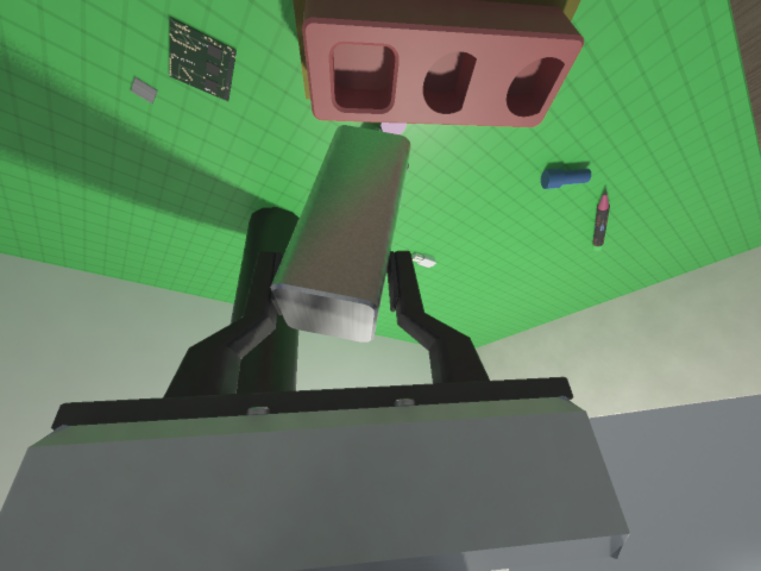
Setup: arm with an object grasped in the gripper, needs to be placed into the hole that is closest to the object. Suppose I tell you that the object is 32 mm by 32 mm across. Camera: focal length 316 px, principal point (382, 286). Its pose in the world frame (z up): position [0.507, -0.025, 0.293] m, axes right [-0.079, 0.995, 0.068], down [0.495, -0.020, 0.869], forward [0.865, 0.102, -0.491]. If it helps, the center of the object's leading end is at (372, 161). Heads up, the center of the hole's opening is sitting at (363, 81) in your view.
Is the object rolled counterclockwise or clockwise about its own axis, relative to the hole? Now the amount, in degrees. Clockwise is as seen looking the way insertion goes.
0°

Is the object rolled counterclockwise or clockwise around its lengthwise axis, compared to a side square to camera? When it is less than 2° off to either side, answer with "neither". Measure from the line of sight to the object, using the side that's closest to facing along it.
counterclockwise

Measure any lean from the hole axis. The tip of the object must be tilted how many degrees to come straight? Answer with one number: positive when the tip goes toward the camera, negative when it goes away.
+2°

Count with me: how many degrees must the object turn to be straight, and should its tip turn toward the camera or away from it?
2 degrees, toward the camera.

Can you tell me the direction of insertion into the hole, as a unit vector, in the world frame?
[0.00, 0.00, -1.00]

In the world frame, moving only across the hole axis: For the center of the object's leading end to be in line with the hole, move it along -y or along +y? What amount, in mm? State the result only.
0.4 mm -y

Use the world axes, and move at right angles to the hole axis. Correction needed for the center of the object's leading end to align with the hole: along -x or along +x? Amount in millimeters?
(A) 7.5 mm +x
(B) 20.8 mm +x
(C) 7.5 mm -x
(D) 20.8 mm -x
A

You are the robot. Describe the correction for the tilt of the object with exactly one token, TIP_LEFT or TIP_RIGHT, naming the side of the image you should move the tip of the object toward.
TIP_LEFT

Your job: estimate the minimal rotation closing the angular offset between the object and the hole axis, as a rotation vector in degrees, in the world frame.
[-14, 1, 0]

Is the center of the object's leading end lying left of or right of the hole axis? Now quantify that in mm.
1.2 mm right

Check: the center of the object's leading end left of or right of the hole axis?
right

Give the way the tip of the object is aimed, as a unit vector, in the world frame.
[0.01, 0.24, -0.97]

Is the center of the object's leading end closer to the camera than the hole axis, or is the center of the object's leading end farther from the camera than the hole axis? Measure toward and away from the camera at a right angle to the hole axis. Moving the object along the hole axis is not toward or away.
closer
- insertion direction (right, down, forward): [-0.07, -0.87, 0.49]
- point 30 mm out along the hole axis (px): (365, 111)
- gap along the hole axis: 79.9 mm
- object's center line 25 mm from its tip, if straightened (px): (375, 203)
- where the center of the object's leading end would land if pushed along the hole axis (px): (364, 67)
